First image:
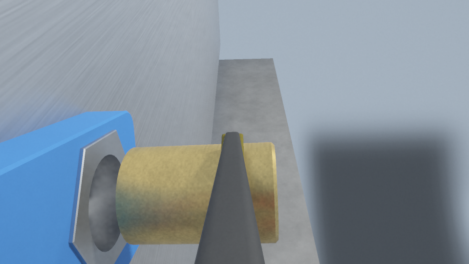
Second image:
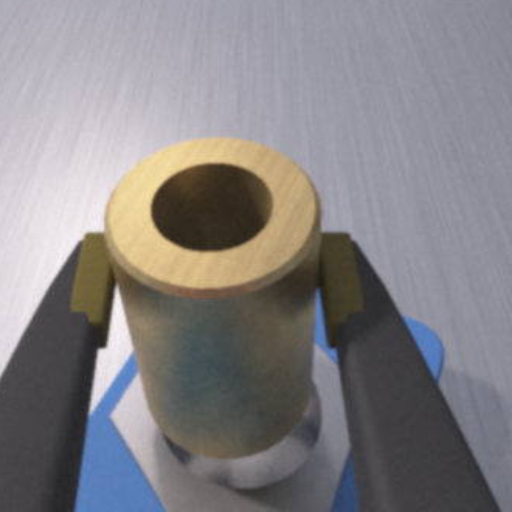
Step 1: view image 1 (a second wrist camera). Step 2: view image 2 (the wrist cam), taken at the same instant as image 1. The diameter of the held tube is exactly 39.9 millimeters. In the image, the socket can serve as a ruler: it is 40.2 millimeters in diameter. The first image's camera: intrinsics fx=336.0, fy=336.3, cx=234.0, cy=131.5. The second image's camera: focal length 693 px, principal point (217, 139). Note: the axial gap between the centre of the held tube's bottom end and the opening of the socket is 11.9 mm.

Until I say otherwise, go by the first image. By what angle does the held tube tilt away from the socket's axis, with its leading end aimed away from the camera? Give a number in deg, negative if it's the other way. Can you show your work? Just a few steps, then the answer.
If it were straight, the held tube would be seen about 73° from end-on
It's seen about 68° from end-on
Its rear end leans 73 - 68 = 5° closer to the camera, so its leading end points farther from the camera
Answer: 5
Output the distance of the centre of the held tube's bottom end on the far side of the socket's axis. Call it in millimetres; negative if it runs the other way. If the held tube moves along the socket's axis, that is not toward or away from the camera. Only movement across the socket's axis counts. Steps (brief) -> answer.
The first image: leading end at (136, 194), socket at (109, 201)
The second image: leading end at (227, 375), socket at (240, 405)
Let g be the gap along the axis, d the offset away from the first image's camera, and s the offset downward in the first image
s ≈ -2.7 mm
In the first image it looks 10.4 mm out along the axis: 0.93 g + 0.36 d = 10.4
In the second image it looks -3.2 mm across the axis (right is positive): 0.71 d + 0.7 s = -3.2
Solving: g = 11.9 mm, d = -1.8 mm
Answer: -1.8
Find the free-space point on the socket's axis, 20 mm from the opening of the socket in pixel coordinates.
(156, 200)
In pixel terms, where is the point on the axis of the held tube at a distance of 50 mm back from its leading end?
(255, 191)
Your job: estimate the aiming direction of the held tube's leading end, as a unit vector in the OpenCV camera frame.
[-0.99, 0.04, 0.09]
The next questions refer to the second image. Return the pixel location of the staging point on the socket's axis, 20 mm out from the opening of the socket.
(241, 357)
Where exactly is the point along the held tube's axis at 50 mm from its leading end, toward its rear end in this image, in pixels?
(214, 234)
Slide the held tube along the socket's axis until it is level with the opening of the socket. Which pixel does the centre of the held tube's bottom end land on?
(227, 402)
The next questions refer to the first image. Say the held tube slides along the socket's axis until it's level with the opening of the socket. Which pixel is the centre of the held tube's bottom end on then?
(108, 195)
